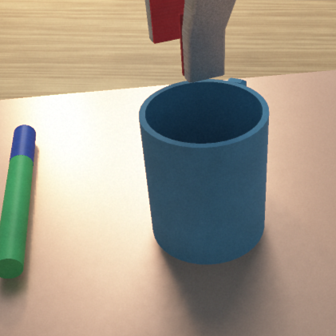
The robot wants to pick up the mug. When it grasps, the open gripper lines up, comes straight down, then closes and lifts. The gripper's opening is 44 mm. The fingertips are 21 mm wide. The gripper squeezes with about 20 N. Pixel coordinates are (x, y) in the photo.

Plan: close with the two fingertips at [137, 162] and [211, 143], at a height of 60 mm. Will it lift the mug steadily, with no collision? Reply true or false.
true
